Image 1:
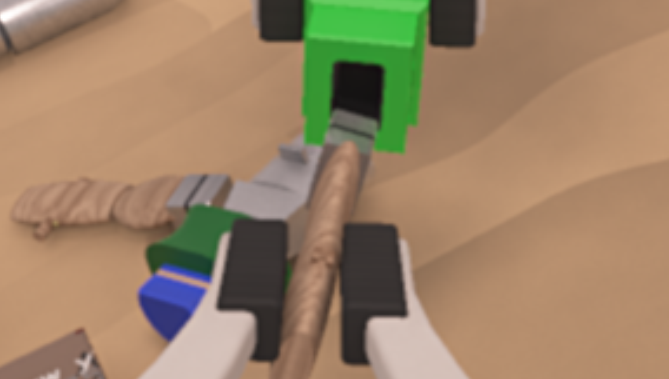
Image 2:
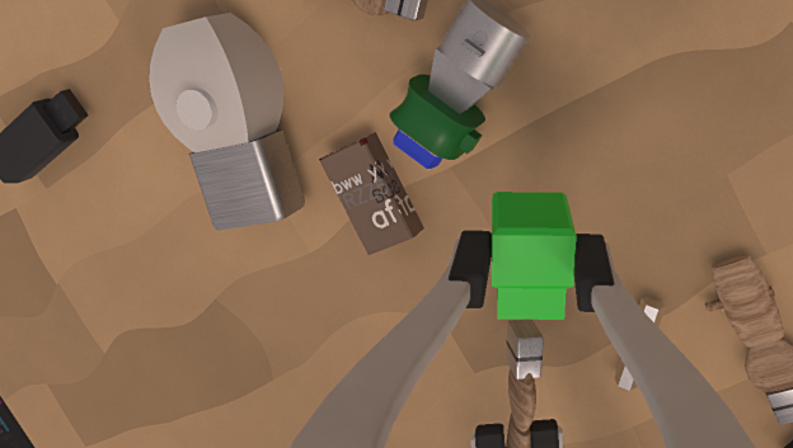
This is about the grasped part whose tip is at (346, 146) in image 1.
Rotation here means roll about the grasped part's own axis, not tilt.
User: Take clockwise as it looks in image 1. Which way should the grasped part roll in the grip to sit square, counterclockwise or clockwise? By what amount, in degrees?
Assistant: 13° counterclockwise
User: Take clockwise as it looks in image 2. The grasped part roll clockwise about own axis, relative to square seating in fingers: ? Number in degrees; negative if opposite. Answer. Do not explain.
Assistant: -13
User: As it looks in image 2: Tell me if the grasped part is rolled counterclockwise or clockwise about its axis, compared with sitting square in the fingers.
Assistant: counterclockwise
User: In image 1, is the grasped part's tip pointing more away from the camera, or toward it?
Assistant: away
